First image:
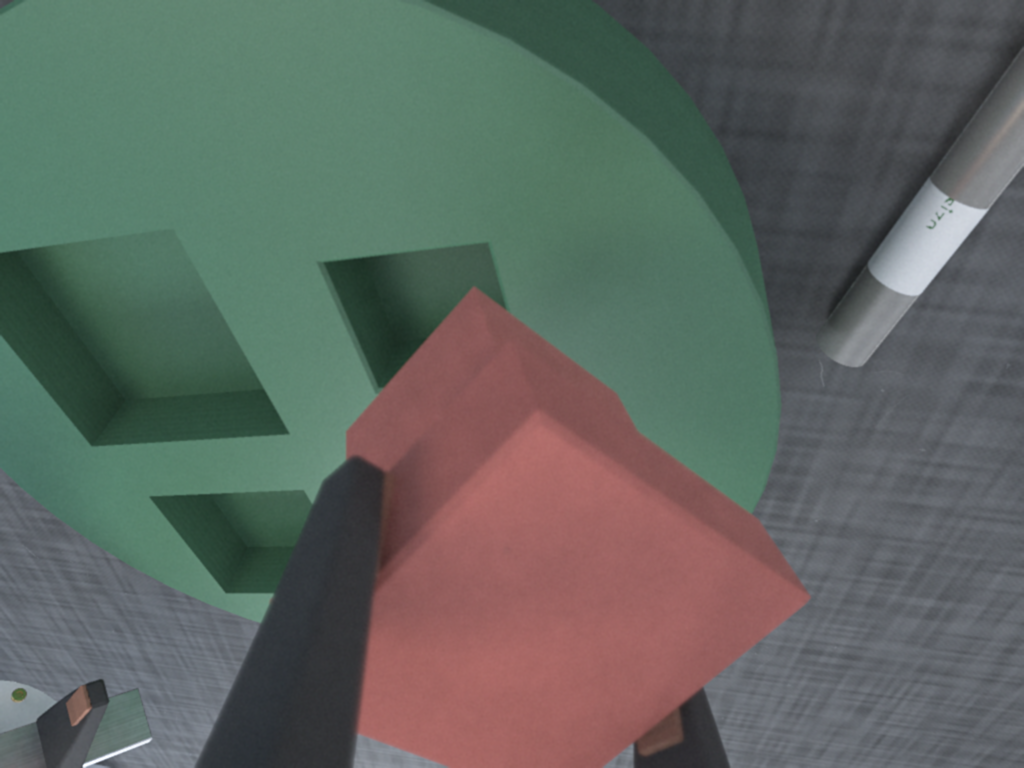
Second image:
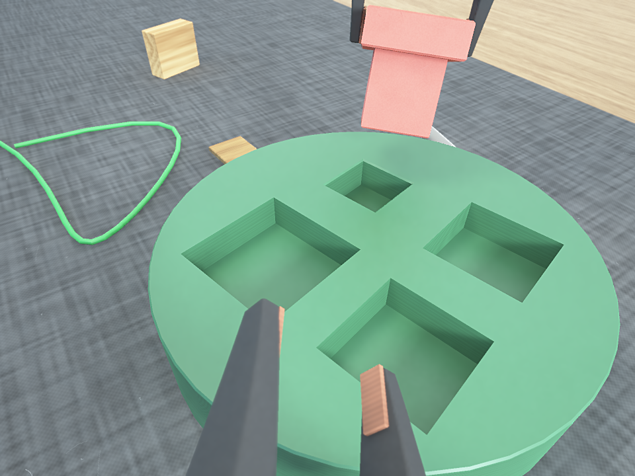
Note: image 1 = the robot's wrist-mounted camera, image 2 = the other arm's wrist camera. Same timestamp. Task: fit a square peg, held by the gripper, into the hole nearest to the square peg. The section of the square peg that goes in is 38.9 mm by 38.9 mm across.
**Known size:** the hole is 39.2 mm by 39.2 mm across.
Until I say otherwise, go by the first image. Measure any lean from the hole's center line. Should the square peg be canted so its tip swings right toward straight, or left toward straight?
Right
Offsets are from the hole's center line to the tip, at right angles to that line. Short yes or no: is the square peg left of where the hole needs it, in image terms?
No
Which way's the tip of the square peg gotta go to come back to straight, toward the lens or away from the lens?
Toward
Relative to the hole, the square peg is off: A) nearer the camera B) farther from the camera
A
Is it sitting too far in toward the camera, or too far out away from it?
Too far in toward the camera
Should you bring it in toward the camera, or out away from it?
Out away from it
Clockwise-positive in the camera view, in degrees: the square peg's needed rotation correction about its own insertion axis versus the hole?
35°
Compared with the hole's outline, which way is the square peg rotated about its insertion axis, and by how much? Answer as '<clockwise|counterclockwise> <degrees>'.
counterclockwise 35
